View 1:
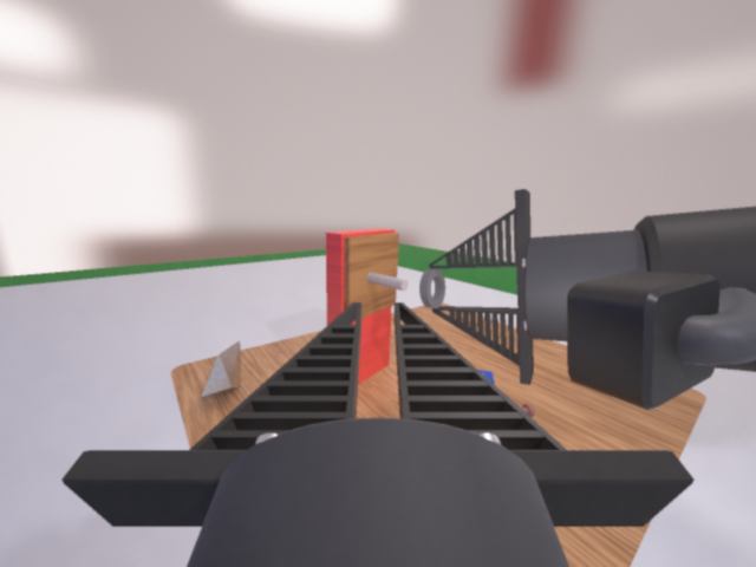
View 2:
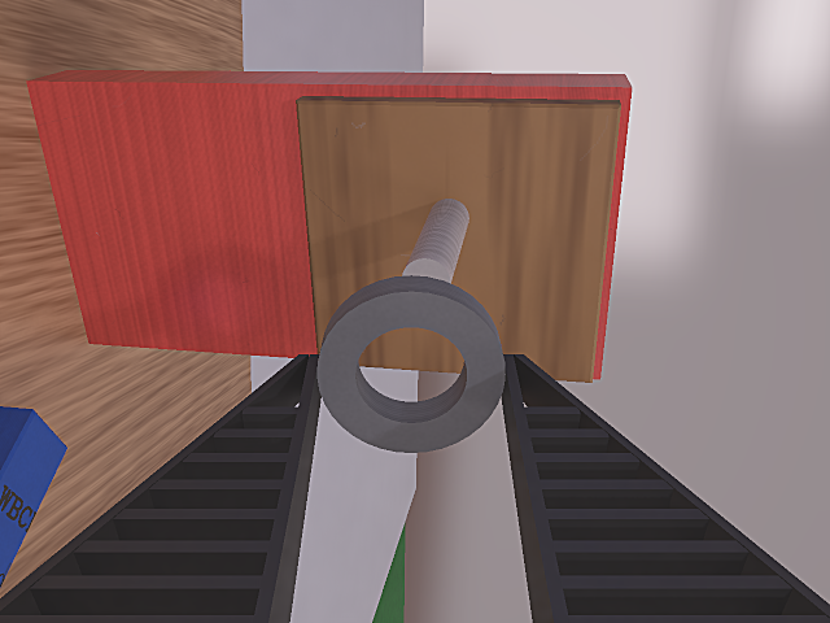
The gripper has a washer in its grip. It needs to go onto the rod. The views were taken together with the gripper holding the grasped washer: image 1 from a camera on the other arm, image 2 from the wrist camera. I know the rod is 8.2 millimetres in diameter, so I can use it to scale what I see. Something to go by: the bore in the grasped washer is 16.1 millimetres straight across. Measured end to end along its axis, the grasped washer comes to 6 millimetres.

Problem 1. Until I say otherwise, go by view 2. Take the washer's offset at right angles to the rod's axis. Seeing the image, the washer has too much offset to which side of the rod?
The right

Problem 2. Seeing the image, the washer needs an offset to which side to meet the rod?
The left

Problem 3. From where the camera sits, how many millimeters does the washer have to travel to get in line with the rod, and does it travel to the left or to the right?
2 mm, to the left

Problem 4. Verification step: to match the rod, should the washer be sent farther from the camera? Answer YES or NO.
NO

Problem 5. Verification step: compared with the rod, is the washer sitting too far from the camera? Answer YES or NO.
YES

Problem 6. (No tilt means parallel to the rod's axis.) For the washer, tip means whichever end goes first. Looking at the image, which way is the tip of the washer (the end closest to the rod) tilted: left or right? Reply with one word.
left

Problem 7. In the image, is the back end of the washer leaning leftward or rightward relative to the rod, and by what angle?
Rightward, 9°
